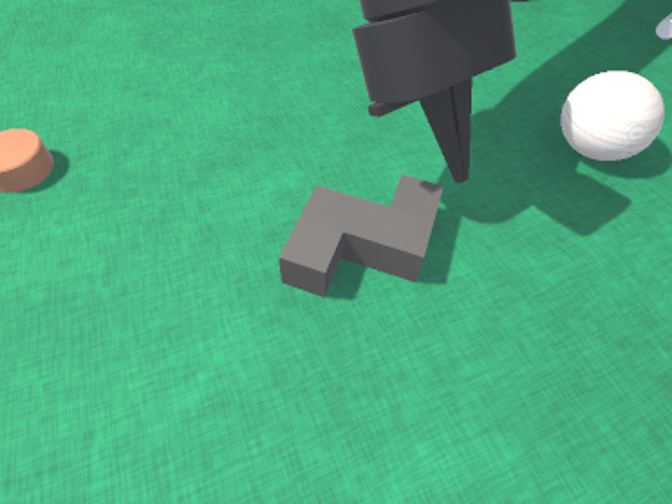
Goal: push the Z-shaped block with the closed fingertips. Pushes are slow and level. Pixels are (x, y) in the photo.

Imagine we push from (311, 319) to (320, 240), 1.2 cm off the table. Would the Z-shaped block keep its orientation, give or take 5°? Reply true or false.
false
